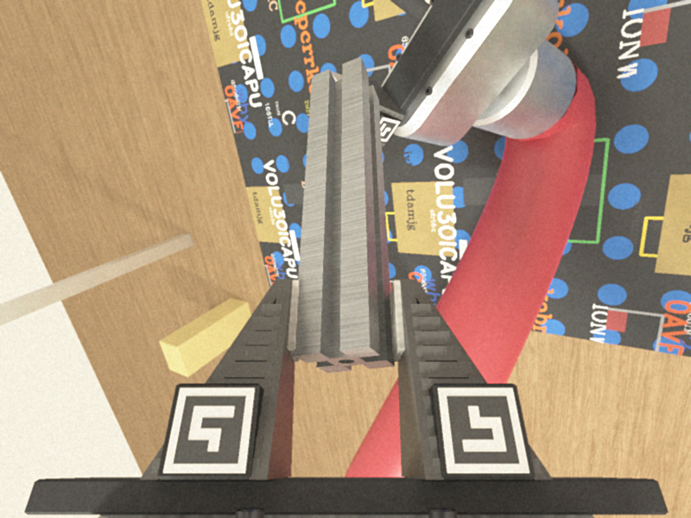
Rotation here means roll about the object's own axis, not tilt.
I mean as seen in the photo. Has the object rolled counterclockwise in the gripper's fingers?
yes

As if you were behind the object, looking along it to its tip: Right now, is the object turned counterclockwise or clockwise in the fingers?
counterclockwise

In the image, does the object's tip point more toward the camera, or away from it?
away

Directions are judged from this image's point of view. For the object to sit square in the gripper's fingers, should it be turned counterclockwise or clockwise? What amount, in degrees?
clockwise, 23°
